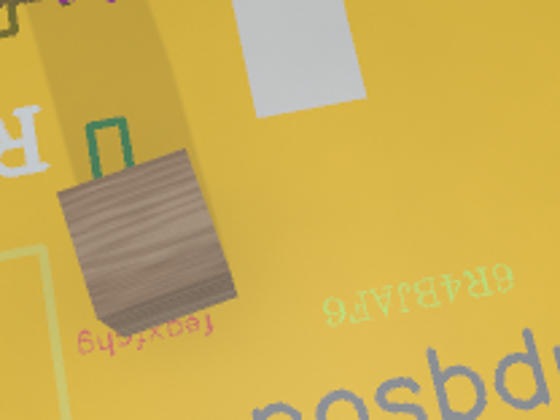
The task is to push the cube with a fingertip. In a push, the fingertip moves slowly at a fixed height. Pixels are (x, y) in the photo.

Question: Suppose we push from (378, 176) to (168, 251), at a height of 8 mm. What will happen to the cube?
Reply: It slides along with almost no turn.
